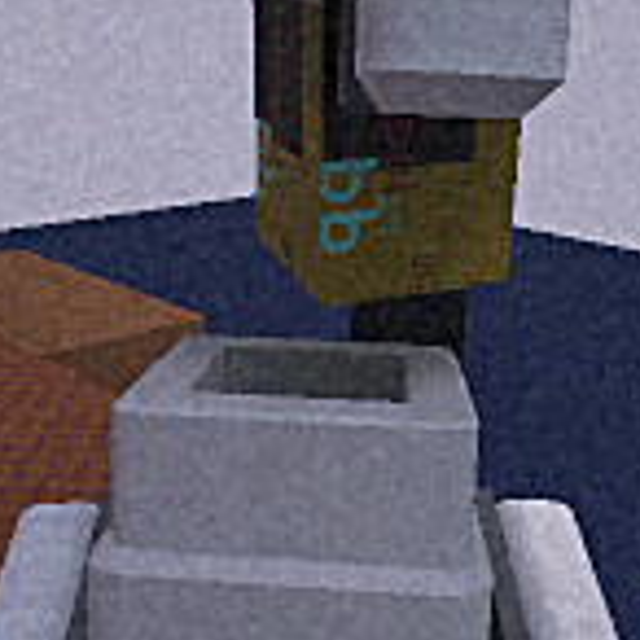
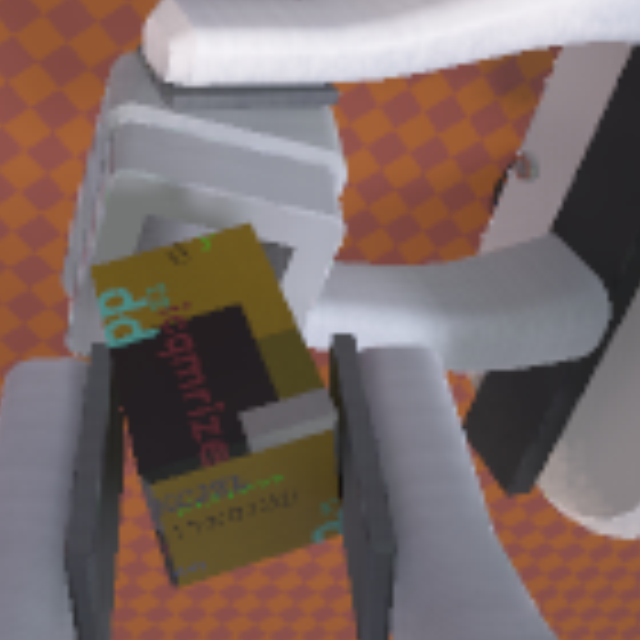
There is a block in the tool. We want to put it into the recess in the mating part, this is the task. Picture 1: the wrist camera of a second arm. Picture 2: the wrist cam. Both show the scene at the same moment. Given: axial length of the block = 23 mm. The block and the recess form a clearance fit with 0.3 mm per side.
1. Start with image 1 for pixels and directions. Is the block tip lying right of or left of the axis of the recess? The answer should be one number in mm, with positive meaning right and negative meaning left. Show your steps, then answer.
Leading end at (375, 263), recess at (306, 371)
Gap along the axis ≈ 7.8 mm
Pushed straight in, it lands at (371, 365)
Its miss has a component of 64.1 px right
Scale that way ≈ 13.31 px/mm
Offset = 64.1 / 13.31 = 4.8 mm
Answer: 4.8
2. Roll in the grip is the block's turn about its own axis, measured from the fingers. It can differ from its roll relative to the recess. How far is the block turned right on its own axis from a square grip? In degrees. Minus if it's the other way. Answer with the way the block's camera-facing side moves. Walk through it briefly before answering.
Across its leading end, its midline runs from (294, 274) to (452, 253)
Square in the fingers, that would run from (292, 270) to (456, 256)
So it's rolled about 6° right
Answer: 6
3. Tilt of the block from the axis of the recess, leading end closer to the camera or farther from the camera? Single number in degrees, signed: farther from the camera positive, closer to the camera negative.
14
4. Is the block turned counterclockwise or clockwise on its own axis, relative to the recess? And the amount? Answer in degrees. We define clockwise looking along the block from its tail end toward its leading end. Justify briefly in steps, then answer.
Across its leading end, its midline runs from (294, 274) to (452, 253)
Matched to the recess, that would run from (290, 260) to (462, 266)
So it's rolled about 24° counterclockwise
Answer: 24° counterclockwise
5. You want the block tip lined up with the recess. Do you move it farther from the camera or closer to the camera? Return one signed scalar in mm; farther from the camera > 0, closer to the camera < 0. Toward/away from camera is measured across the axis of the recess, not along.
-2.9
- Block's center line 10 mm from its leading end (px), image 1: (379, 132)
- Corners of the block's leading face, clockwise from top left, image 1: (268, 245), (416, 227), (494, 283), (325, 308)
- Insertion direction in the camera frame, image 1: [-0.04, 0.99, 0.15]
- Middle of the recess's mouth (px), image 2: (201, 290)
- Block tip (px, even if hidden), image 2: (182, 298)
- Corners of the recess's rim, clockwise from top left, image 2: (146, 214), (295, 247), (251, 360), (110, 331)
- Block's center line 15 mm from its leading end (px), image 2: (225, 427)
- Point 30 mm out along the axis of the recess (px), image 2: (203, 547)
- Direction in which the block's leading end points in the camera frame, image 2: [-0.26, -0.55, 0.80]
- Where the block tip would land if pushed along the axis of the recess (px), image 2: (183, 246)
